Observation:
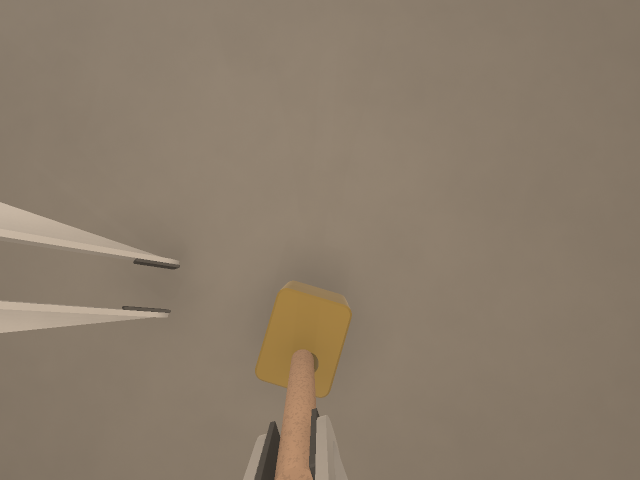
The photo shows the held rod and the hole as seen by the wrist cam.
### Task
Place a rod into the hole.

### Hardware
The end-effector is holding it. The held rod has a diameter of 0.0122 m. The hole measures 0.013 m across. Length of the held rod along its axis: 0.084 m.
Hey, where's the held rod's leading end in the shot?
[302, 360]
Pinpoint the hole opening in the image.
[306, 363]
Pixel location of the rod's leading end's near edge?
[304, 349]
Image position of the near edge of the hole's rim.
[308, 351]
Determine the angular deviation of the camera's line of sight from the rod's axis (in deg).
22
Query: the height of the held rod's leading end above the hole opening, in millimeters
2.4
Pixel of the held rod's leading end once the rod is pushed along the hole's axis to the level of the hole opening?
[302, 358]
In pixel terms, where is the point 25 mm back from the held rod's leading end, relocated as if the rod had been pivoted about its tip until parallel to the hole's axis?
[298, 381]
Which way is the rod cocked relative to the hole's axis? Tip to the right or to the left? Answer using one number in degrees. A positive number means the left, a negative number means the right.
3
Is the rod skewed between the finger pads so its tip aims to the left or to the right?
Left
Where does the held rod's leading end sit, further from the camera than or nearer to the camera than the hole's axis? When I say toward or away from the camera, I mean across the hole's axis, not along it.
Nearer
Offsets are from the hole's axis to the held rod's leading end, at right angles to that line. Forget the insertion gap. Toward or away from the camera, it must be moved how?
Away from the camera
